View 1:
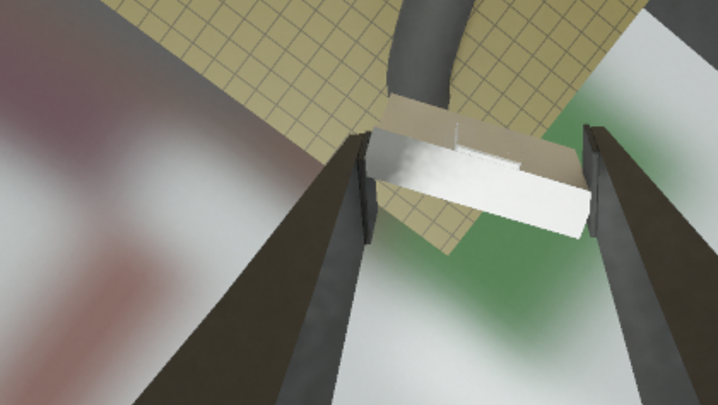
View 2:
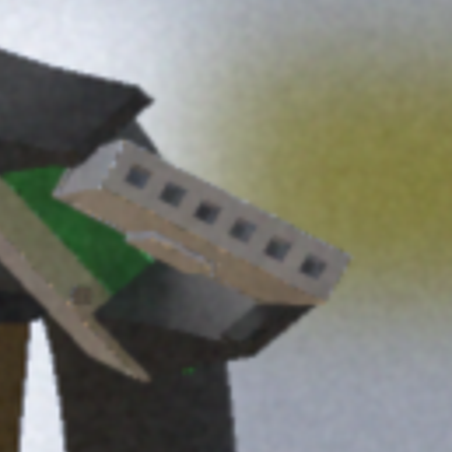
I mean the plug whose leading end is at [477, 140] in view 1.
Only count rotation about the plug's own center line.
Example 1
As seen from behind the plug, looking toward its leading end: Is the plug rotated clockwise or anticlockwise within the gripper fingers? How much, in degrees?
19° clockwise
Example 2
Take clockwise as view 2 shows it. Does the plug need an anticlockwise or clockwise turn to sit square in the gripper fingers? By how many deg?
19° clockwise
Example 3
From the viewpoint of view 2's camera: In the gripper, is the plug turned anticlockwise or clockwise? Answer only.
Anticlockwise
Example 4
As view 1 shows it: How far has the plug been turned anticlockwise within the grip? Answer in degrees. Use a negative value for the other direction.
-19
